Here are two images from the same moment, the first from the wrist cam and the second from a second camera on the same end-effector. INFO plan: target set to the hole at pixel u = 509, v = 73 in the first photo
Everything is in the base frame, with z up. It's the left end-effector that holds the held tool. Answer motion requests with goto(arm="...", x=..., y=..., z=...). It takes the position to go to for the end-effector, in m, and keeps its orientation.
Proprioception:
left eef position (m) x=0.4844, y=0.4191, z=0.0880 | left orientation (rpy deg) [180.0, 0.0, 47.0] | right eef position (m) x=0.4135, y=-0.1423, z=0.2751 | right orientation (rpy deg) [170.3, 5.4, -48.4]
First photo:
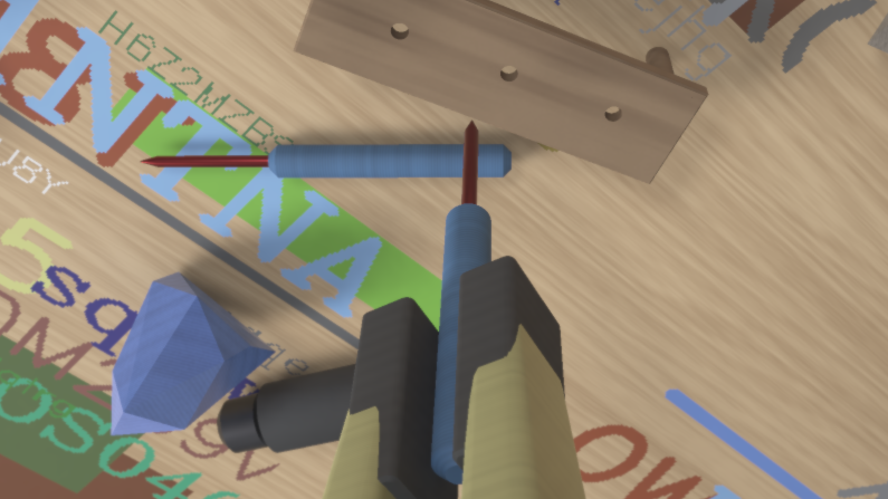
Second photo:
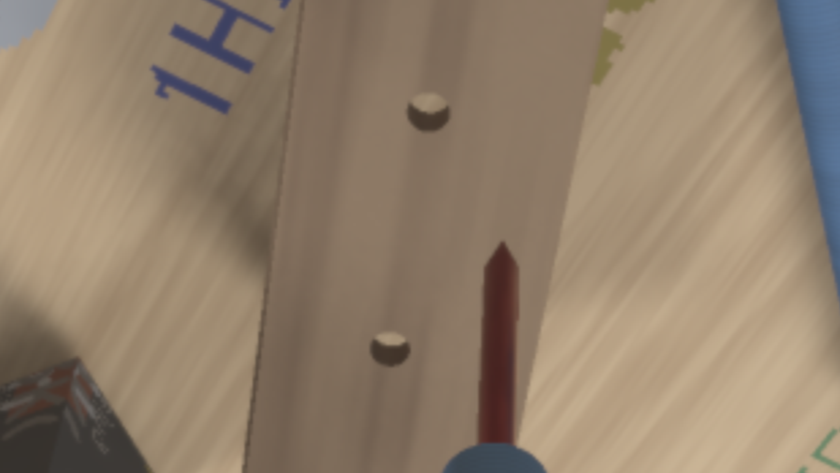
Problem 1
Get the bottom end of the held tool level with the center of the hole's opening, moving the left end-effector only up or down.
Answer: goto(arm="left", x=0.4844, y=0.4191, z=0.0778)

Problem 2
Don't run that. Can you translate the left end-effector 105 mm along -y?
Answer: goto(arm="left", x=0.4844, y=0.3141, z=0.0880)
